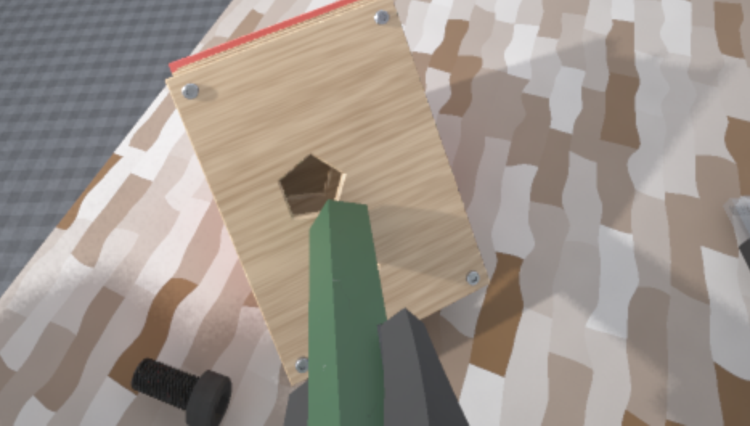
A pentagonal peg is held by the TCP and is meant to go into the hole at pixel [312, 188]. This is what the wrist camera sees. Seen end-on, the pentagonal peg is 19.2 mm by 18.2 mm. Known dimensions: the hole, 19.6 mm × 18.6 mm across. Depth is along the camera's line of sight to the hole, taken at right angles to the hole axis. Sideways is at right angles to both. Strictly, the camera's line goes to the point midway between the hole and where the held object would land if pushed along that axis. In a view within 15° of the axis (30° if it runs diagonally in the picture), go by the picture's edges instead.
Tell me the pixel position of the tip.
(342, 224)
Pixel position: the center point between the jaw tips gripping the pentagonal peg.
(354, 356)
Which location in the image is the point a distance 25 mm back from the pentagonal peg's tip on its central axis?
(348, 291)
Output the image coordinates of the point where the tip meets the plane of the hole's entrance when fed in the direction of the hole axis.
(340, 220)
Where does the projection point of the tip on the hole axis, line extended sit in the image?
(314, 191)
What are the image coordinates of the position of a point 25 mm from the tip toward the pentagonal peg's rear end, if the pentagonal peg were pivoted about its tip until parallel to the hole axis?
(363, 267)
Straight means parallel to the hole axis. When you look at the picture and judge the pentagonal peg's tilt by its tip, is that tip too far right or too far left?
The tip is too far right.
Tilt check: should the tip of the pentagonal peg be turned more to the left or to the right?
left
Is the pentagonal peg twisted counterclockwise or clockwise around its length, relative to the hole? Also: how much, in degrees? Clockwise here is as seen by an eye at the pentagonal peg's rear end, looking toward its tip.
25 degrees counterclockwise
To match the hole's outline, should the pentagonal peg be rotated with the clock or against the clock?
with
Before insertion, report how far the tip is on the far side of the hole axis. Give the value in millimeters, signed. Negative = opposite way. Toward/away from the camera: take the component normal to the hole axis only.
+13.3
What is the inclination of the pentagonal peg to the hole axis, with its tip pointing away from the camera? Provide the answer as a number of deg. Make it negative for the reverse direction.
-10
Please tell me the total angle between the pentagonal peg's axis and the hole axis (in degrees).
17
